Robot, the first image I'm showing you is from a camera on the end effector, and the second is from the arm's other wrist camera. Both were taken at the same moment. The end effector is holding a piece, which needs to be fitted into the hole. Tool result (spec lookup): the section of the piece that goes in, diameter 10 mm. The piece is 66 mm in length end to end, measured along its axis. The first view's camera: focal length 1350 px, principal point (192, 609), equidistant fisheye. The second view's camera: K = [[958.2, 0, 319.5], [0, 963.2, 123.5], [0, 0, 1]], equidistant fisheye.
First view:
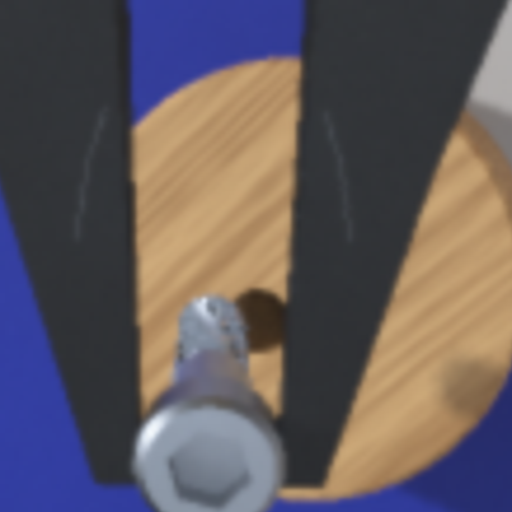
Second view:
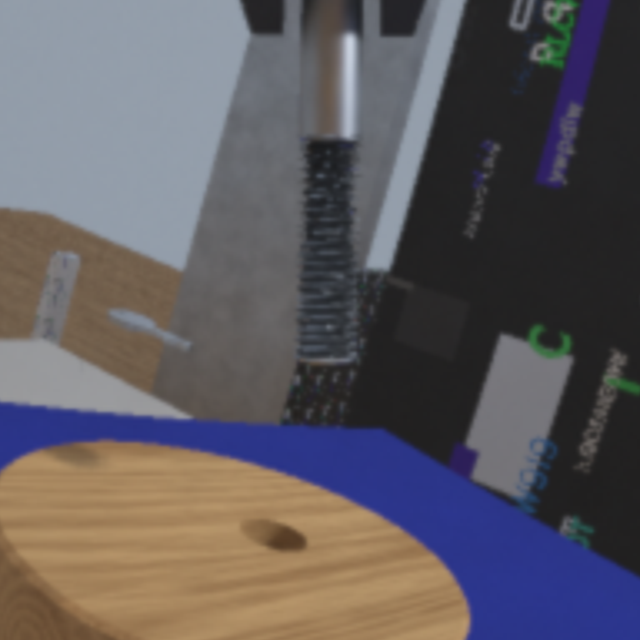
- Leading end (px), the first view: (211, 325)
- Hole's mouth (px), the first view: (258, 321)
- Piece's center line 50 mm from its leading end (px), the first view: (210, 425)
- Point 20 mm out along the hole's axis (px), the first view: (229, 342)
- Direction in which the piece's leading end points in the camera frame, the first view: [0.02, -0.43, 0.90]
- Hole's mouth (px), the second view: (273, 534)
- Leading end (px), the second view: (326, 358)
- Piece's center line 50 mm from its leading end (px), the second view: (331, 31)
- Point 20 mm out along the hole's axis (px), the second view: (306, 425)
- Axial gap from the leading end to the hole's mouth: 32 mm
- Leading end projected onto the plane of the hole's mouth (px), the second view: (269, 545)
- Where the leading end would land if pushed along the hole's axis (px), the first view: (261, 294)
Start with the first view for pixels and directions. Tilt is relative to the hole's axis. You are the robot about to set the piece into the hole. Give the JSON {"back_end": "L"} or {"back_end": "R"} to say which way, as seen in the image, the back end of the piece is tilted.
{"back_end": "R"}
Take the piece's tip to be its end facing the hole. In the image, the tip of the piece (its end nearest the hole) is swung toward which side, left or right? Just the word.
left
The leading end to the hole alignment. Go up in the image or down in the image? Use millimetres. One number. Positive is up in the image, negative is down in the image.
-5
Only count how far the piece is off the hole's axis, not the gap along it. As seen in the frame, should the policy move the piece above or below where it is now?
Below
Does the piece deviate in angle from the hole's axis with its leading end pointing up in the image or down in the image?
Up
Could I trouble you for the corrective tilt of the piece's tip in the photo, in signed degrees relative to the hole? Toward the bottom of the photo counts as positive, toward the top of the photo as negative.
+3.1°
